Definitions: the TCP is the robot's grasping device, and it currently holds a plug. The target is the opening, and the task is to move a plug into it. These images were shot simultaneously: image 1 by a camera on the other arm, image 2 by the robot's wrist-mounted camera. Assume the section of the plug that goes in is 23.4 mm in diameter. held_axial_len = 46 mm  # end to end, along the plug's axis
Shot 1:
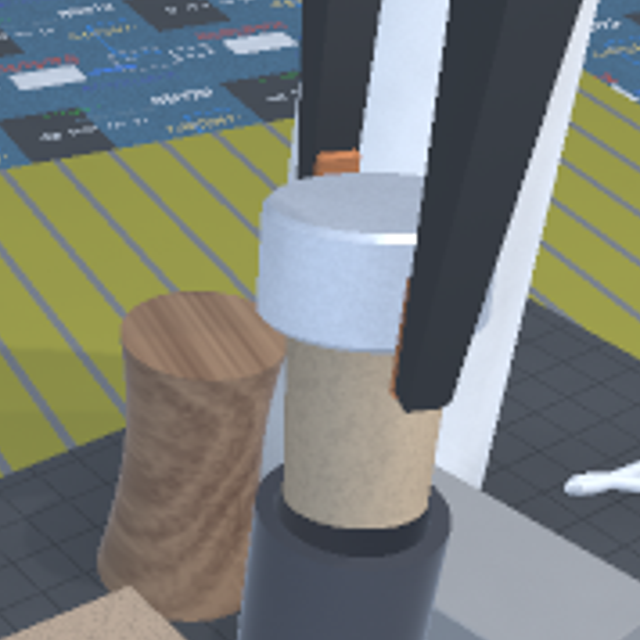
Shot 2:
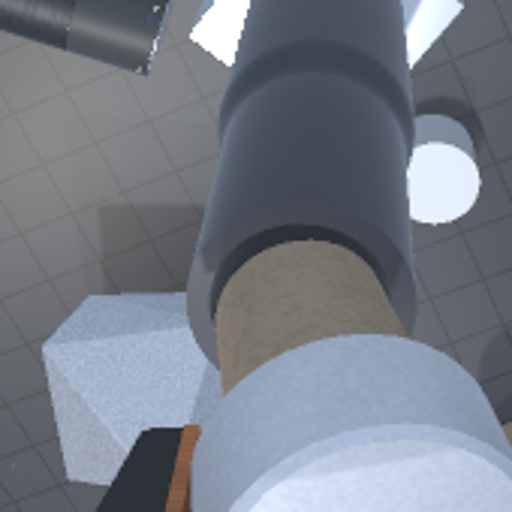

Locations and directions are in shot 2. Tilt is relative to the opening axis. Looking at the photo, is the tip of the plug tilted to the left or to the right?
To the left.
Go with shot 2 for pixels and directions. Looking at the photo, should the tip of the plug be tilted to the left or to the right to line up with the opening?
To the right.
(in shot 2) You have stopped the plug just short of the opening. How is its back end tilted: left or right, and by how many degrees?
Right, 12°
